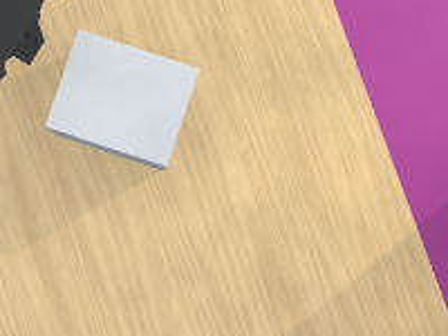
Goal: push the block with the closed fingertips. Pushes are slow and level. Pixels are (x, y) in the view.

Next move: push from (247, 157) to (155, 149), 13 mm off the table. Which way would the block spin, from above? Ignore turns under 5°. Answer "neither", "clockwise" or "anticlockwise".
clockwise
